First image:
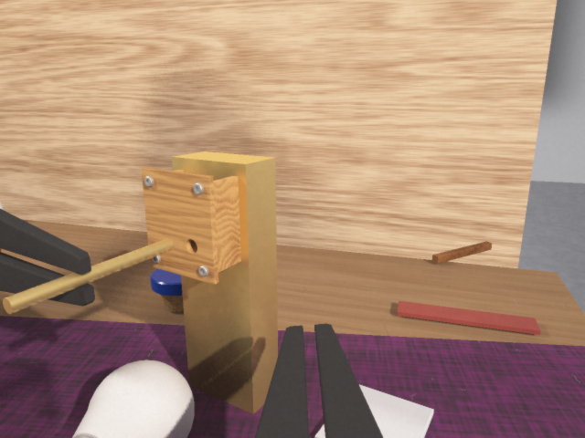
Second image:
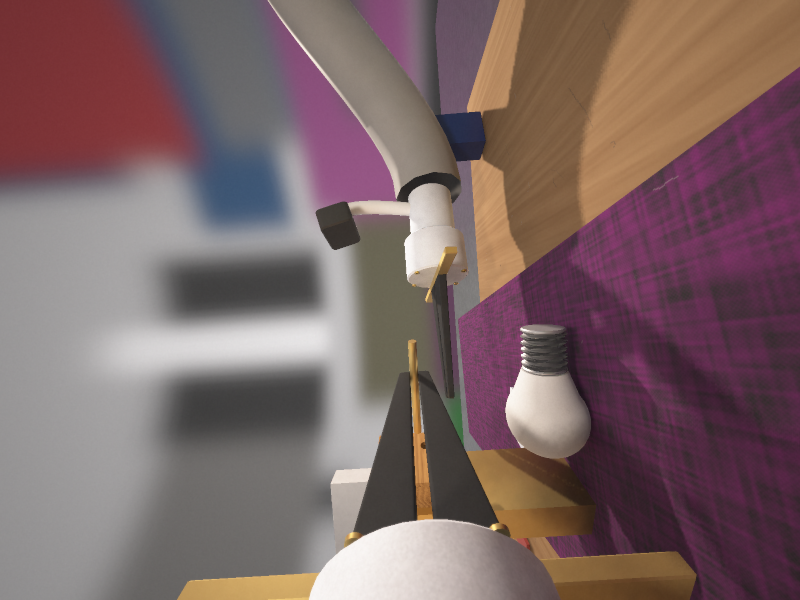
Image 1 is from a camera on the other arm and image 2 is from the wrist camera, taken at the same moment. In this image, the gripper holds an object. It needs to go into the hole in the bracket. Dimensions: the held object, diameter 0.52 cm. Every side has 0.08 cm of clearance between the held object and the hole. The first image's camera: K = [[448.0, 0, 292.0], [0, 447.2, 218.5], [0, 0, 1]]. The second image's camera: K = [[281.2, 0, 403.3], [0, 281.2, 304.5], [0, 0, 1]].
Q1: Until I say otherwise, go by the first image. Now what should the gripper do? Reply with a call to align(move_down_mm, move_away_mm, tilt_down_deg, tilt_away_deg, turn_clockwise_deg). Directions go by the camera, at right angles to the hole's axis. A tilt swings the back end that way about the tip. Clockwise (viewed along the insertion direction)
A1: align(4.4, 1.7, 0, 0, 0)
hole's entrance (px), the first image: [191, 246]
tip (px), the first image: [169, 244]
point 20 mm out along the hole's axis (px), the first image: [157, 260]
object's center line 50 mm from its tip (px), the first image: [56, 287]
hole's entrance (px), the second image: [425, 445]
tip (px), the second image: [417, 431]
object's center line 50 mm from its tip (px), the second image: [413, 364]
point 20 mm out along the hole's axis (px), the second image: [424, 420]
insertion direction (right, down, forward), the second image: [0.07, 0.96, 0.28]
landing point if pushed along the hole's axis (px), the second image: [418, 446]
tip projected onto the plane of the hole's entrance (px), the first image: [190, 236]
